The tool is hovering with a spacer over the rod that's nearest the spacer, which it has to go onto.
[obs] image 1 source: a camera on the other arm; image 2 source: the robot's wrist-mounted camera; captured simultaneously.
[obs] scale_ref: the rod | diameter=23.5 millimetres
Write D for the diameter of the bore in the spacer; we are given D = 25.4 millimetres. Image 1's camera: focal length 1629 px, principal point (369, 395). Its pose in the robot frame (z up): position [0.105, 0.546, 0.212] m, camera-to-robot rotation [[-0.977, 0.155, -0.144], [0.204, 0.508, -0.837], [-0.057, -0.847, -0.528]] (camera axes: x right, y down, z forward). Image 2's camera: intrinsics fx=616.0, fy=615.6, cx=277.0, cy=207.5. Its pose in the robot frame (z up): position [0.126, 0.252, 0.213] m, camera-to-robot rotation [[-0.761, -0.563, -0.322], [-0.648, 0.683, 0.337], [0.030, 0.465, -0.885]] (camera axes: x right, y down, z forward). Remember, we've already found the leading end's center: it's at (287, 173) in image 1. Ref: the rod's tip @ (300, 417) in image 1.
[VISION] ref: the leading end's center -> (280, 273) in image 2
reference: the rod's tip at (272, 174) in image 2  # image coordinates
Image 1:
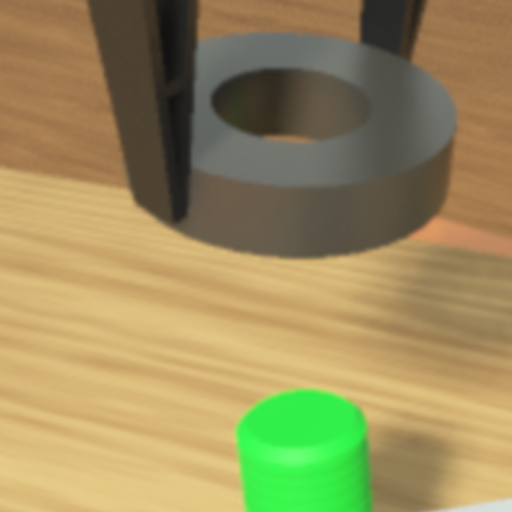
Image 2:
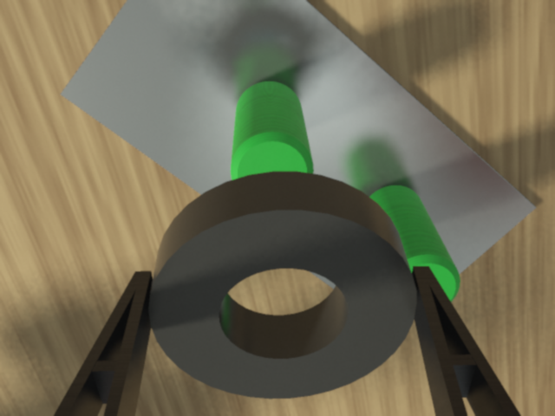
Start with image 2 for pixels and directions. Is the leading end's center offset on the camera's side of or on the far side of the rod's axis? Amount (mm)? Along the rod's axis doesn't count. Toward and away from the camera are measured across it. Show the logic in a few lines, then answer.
Image 2: leading end at (280, 273), rod at (272, 174)
Image 1: leading end at (287, 173), rod at (300, 417)
Let g be the gap along the axis, d the offset away from image 2's camera, and s the offset to the right in image 2
s ≈ 0.6 mm
In image 2 it looks 21.2 mm out along the axis: 0.42 g + 0.91 d = 21.2
In image 1 it looks 39.5 mm out along the axis: 0.84 g - 0.34 d + 0.41 s = 39.5
Solving: g = 47.3 mm, d = 1.5 mm
Final answer: Far side, 1.5 mm
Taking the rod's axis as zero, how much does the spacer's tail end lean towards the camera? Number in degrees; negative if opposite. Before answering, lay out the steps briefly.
If it were straight, the spacer would be seen about 34° from end-on
It's seen about 43° from end-on
Its tail end leans 43 - 34 = 9° away from the camera, so its leading end points towards the camera
Final answer: -9
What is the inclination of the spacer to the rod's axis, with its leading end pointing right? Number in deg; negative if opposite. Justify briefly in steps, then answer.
Leading end at (280, 273)
10 mm back along its center line: (283, 307)
If it were straight, that would be at (282, 301)
The difference has a component of 0.2 px right
At about 5.02 px/mm, that's 0.2 / 5.02 = 0.0 mm
Its tail end leans asin(0.0 / 10) = 0° that way
Final answer: 0
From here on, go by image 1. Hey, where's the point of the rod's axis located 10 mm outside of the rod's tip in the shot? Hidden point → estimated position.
(295, 369)
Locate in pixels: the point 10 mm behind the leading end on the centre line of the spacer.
(290, 117)
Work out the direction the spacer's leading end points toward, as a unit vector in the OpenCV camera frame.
[-0.07, 0.80, 0.60]
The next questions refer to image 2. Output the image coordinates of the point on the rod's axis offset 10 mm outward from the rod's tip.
(273, 189)
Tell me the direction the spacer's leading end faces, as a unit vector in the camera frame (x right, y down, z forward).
[-0.04, -0.60, 0.80]
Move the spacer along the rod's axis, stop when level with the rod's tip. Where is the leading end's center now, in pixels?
(274, 179)
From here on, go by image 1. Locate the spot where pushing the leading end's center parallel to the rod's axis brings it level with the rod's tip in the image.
(310, 418)
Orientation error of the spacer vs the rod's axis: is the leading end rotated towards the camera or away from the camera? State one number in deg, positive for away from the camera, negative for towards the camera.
6
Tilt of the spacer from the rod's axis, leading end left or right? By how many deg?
Left, 7°
